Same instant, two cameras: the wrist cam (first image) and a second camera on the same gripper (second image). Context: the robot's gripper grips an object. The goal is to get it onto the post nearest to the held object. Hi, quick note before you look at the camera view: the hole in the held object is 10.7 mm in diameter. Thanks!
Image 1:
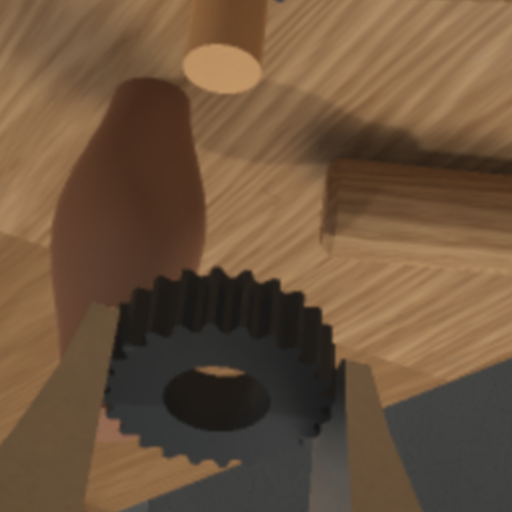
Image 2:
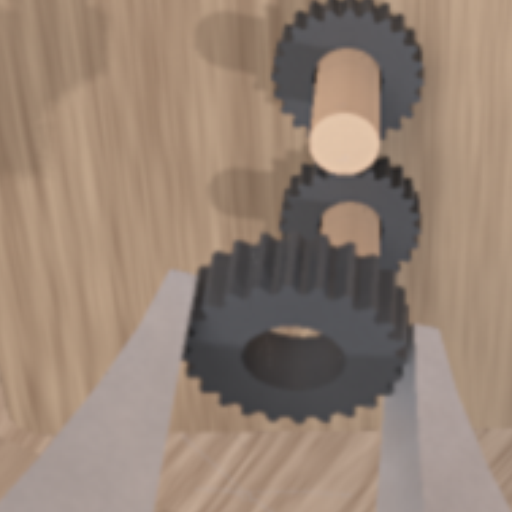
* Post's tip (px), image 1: (222, 69)
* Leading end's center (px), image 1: (222, 343)
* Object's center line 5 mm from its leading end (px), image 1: (218, 382)
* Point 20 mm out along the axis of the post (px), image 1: (204, 207)
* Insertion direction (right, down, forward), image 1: [0.04, -0.83, 0.56]
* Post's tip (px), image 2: (344, 144)
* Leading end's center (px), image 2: (299, 305)
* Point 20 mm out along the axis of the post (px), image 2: (339, 221)
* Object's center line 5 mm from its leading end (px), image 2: (295, 342)
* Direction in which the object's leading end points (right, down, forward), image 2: [0.00, -0.67, 0.74]
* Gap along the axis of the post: 36.7 mm
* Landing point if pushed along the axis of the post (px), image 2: (316, 145)
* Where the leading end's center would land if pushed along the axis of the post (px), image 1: (253, 70)
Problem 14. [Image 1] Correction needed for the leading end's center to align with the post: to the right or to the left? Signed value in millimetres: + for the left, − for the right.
3.8
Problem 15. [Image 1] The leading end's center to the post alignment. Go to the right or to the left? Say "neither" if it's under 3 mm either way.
Left
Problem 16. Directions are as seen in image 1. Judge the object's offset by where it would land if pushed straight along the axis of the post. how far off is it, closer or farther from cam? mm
closer, 0.7 mm
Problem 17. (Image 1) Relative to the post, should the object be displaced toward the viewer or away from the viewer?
Away from the viewer
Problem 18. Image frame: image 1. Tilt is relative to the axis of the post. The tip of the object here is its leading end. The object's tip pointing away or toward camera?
away
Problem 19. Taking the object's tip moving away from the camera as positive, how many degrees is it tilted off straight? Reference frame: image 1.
14°
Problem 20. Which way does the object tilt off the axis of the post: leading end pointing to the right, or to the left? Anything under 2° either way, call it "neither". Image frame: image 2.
neither
